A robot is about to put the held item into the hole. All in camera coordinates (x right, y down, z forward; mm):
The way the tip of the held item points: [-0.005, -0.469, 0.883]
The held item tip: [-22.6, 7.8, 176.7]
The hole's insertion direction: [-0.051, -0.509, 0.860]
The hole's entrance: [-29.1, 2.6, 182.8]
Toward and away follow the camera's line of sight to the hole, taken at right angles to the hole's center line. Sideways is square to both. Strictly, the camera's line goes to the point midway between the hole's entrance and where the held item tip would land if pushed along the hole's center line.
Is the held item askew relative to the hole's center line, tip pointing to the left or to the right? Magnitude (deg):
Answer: 3 degrees right
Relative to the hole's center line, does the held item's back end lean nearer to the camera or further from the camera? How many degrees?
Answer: 2 degrees nearer
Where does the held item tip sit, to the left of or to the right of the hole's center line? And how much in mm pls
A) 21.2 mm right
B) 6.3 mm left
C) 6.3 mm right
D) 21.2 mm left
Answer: C
